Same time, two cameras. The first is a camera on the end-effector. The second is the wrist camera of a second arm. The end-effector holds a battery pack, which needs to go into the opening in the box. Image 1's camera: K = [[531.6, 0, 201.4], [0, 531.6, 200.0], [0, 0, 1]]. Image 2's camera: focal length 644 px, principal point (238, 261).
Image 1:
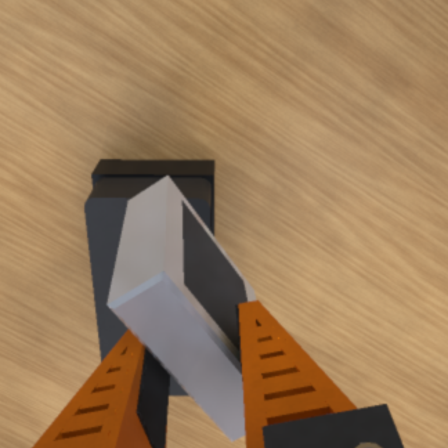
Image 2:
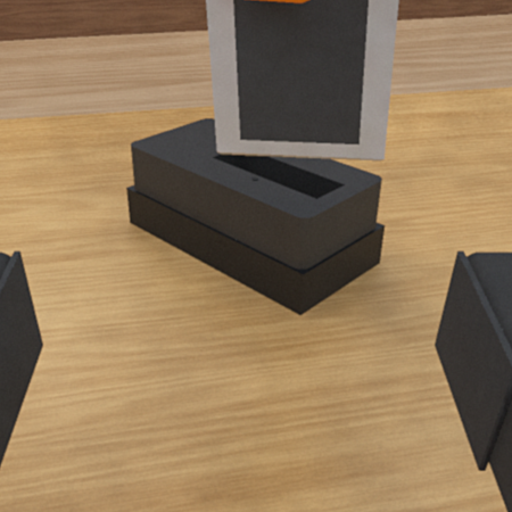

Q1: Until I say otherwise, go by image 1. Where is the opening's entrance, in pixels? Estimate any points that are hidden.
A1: (151, 276)

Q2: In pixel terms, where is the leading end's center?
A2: (193, 245)

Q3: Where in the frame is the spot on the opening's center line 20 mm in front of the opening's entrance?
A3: (143, 311)

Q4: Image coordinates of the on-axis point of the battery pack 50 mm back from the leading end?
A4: (200, 361)

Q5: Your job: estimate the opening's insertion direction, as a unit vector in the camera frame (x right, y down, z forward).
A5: [0.03, -0.42, 0.91]

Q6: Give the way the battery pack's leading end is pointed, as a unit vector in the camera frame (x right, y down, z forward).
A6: [-0.04, -0.41, 0.91]

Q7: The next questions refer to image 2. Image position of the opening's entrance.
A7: (275, 170)

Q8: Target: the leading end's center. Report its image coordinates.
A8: (301, 148)

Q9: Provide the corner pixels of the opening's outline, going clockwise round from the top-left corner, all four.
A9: (212, 157), (241, 146), (345, 184), (316, 199)

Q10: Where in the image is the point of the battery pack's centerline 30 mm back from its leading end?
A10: (302, 40)

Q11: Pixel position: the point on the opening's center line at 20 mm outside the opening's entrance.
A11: (277, 112)

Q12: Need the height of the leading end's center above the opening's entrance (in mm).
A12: 19 mm

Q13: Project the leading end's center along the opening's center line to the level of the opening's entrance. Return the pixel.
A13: (298, 208)

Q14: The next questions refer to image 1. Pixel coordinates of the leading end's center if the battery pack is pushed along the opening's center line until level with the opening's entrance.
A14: (196, 216)

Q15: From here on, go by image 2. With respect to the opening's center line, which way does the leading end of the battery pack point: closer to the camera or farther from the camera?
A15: Farther

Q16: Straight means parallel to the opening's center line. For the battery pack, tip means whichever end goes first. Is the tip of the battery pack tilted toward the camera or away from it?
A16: away

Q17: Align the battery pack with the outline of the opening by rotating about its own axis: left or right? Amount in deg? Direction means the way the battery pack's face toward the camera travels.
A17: Left, 33 degrees

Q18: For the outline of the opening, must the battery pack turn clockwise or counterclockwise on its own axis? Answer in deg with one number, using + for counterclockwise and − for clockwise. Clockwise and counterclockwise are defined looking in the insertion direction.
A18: -33

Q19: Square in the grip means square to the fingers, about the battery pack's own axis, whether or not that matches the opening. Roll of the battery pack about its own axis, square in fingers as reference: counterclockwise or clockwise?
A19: Counterclockwise

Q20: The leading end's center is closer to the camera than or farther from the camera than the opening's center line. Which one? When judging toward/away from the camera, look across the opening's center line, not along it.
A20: Closer

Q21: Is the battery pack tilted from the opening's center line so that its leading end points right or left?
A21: Right

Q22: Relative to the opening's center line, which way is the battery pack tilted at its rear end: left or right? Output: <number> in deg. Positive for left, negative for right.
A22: 2
